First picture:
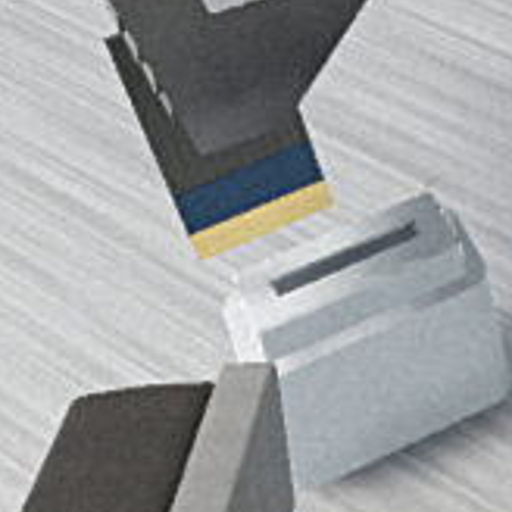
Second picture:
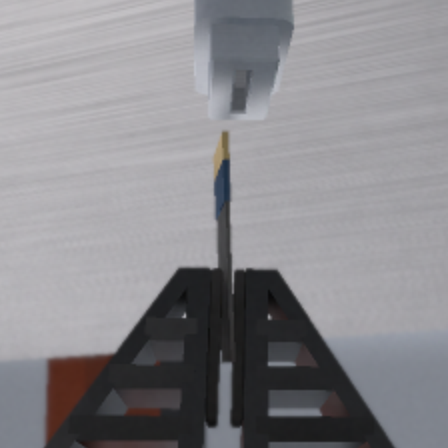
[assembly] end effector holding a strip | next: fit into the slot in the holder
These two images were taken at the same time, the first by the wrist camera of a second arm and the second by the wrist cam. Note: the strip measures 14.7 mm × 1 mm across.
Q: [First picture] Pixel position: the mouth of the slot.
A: x=346, y=257

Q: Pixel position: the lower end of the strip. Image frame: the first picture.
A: x=266, y=230

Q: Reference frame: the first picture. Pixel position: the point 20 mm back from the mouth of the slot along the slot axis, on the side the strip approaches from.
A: x=308, y=121

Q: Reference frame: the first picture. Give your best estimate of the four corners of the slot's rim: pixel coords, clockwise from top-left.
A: x=271, y=281, x=412, y=220, x=419, y=233, x=278, y=295

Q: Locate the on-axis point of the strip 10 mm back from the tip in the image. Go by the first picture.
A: x=240, y=166

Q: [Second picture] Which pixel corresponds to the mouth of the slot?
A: x=241, y=93

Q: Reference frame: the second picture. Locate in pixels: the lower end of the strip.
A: x=220, y=145

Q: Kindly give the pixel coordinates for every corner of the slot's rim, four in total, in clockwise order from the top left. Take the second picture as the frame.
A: x=236, y=70, x=252, y=71, x=245, y=112, x=231, y=112

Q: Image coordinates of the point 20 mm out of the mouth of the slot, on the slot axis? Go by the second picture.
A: x=243, y=229

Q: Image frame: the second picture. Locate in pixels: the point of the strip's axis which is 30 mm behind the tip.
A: x=227, y=348

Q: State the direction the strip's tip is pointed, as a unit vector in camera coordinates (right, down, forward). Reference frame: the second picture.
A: [-0.05, -0.99, 0.16]

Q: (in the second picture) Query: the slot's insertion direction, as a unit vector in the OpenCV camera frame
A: [-0.04, -0.97, 0.22]

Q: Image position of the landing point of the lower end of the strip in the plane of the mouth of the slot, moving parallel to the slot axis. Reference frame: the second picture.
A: x=220, y=109

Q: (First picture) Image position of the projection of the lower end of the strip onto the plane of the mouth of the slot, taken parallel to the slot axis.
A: x=277, y=266

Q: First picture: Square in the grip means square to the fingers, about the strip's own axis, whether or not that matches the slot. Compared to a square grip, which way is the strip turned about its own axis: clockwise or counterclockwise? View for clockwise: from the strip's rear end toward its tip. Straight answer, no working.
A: Clockwise

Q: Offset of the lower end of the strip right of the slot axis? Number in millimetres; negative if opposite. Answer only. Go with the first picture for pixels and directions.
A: -7.1

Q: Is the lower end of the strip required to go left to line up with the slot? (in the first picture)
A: No

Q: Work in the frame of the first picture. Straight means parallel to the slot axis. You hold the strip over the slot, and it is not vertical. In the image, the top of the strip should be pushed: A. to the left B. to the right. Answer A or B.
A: B

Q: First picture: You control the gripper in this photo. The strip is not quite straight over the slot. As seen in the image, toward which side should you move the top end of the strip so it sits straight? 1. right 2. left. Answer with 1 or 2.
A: 1

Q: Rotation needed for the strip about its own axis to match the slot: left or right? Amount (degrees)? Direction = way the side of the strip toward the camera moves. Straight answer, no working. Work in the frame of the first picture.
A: Right, 3.5°

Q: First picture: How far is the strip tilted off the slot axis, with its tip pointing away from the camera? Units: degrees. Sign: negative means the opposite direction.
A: 1.5
